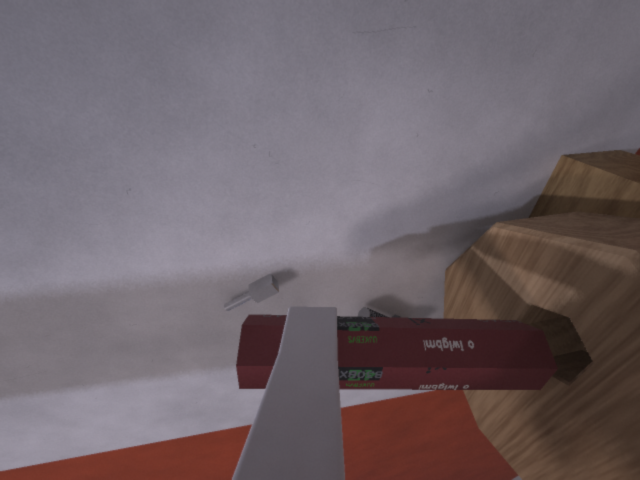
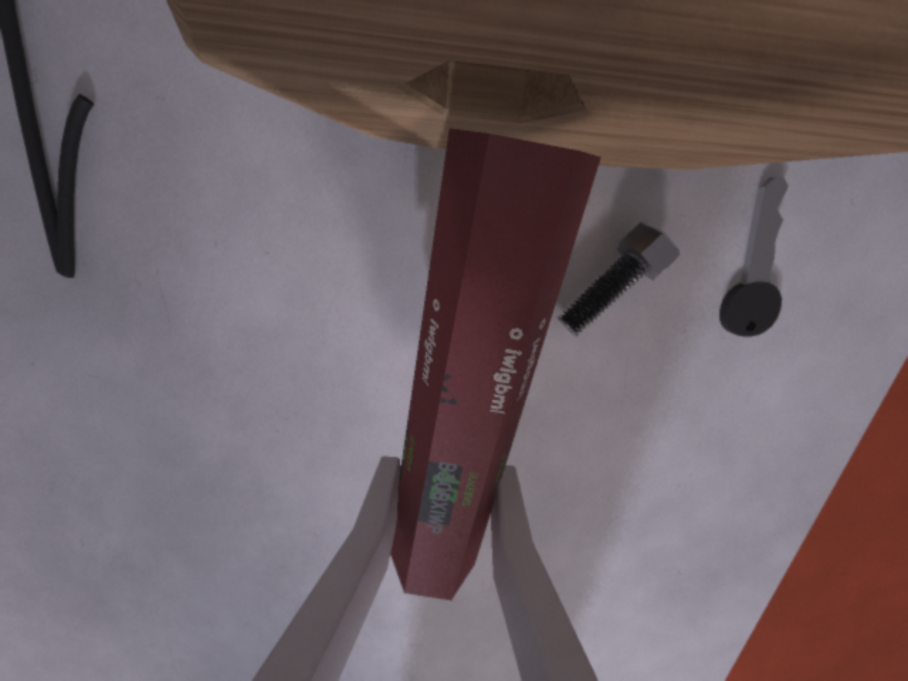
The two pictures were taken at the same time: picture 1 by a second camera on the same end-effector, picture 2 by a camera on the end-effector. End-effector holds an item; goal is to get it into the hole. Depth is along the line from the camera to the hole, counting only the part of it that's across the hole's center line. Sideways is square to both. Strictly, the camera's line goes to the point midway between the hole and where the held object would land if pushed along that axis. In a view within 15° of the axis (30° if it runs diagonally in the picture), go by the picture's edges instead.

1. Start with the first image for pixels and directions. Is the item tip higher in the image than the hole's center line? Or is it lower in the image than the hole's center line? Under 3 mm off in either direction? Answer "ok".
ok
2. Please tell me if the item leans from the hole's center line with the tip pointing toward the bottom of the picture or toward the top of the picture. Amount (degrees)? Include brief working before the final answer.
Tip at [527, 353]
50 mm back along its center line: [400, 351]
If it were straight, that would be at [407, 380]
The difference has a component of 30.1 px toward the top of the picture
At about 3.1 px/mm, that's 30.1 / 3.1 = 9.7 mm
Its back end leans asin(9.7 / 50) = 11° that way, so its tip points toward the bottom of the picture
=> down, 11°
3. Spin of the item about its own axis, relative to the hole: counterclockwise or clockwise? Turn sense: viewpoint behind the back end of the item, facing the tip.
counterclockwise
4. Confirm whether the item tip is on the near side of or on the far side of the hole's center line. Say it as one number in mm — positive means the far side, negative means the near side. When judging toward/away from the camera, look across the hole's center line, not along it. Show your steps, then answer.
The first image: tip at [527, 353], hole at [547, 341]
The second image: tip at [525, 142], hole at [493, 98]
Let g be the gap along the axis, d the offset away from the first image's camera, and s the offset downward in the first image
s ≈ 2.2 mm
In the first image it looks 7.8 mm out along the axis: 0.72 g + 0.69 d - 0.01 s = 7.8
In the second image it looks 5.8 mm across the axis (right is positive): 0.86 d + 0.51 s = 5.8
Solving: g = 5.7 mm, d = 5.4 mm
=> 5.4
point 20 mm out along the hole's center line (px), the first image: [501, 352]
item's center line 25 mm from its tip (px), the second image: [492, 288]
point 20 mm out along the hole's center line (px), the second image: [480, 231]
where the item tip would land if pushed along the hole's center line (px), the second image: [530, 103]
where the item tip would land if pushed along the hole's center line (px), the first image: [539, 350]
